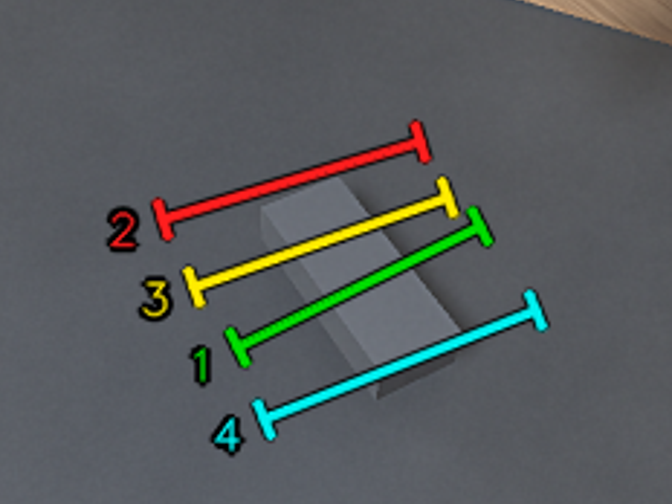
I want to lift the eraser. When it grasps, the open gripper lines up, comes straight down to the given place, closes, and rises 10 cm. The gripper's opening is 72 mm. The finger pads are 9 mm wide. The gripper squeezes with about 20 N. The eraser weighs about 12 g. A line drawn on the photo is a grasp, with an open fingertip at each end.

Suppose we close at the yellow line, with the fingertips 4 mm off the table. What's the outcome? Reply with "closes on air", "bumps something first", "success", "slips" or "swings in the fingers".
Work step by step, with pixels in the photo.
Open fingertips: [194, 287] and [447, 197]
Way in: clear.
The fingers overlap it by 8 mm from their tips.
Width at the pads: 22 mm
Once gripped, the pads press on it head-on.
Weight: about 12 g
Center of mass: [356, 282], 17 mm horizontally from the middle of where it's gripped
The pads can hold that.
Answer: success
